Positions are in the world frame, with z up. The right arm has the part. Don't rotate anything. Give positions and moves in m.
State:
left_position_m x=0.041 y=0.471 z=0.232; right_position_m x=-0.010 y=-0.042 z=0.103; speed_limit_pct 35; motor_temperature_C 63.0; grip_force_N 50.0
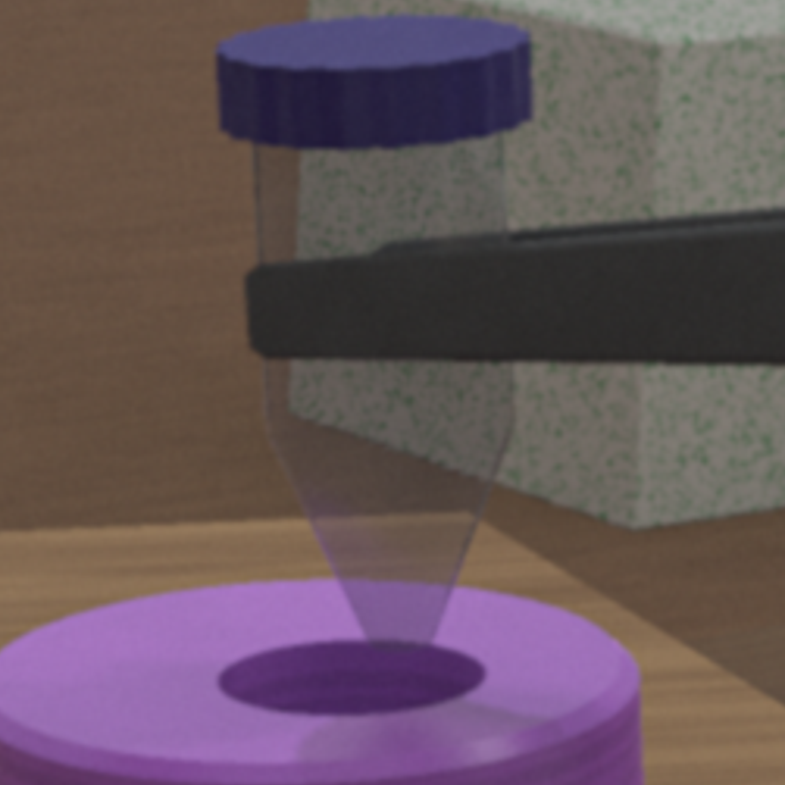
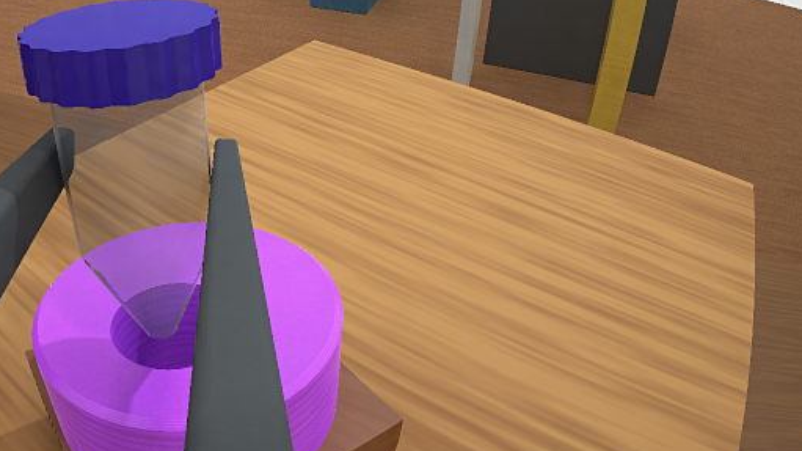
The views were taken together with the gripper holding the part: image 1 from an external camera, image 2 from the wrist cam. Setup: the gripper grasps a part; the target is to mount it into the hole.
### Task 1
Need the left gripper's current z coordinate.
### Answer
0.232
